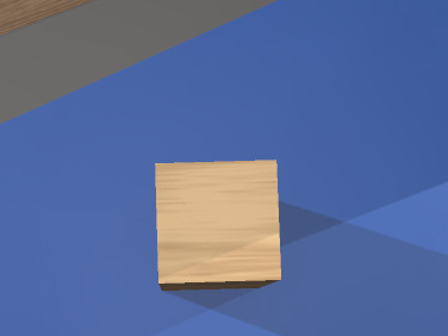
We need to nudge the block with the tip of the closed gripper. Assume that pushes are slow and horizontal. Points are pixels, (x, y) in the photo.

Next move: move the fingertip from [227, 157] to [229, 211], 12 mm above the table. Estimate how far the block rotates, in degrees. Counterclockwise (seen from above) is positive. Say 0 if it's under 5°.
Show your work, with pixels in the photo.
In the photo, it goes mostly down.
The center of mass is at [212, 232]. Projected to the push's height, it's at [209, 239].
The push's line passes right of the center of mass.
Pushing down, right of the center of mass, turns it clockwise.
Answer: -12
